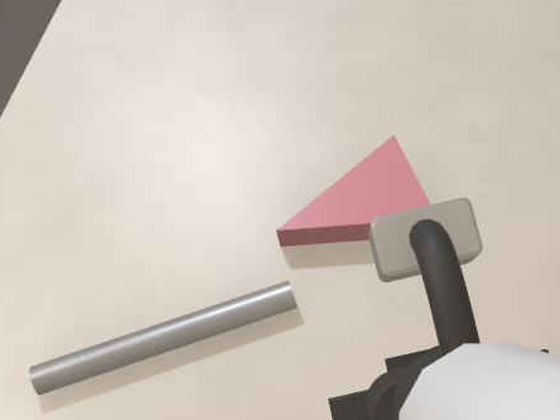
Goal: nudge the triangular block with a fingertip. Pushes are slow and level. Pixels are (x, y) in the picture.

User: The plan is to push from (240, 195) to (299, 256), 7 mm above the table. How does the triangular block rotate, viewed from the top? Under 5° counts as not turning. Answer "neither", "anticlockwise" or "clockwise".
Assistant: anticlockwise
